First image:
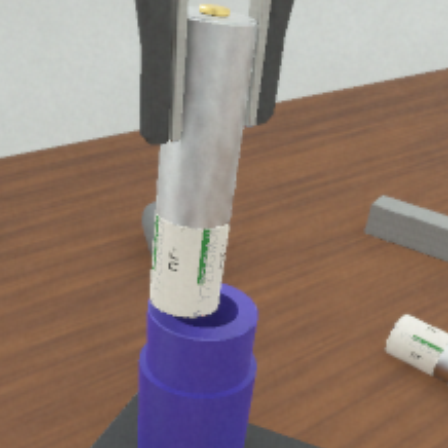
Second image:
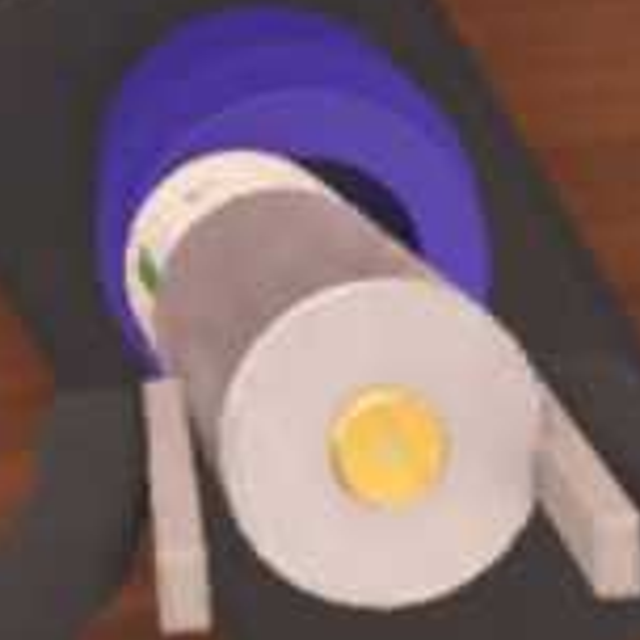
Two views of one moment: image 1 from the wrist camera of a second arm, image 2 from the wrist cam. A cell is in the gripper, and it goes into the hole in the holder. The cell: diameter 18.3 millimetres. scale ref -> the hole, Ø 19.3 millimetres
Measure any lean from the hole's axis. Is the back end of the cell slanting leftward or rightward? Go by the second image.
It slants rightward.
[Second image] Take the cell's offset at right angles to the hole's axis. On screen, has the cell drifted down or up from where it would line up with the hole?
Up
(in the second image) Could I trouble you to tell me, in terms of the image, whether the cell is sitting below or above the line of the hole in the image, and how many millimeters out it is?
Above, 1.4 mm
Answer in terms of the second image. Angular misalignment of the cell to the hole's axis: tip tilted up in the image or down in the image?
down
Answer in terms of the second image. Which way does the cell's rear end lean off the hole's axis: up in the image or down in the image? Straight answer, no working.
up
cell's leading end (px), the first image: (183, 301)
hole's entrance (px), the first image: (203, 307)
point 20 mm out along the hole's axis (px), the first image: (209, 238)
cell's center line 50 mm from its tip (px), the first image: (205, 94)
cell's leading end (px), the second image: (239, 265)
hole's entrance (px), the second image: (306, 274)
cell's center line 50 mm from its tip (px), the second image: (341, 391)
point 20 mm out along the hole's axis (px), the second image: (328, 327)
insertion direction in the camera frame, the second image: [-0.03, -0.15, 0.99]
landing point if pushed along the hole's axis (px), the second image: (237, 258)
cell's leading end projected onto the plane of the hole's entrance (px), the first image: (183, 310)
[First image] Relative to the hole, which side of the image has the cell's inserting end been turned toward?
Left
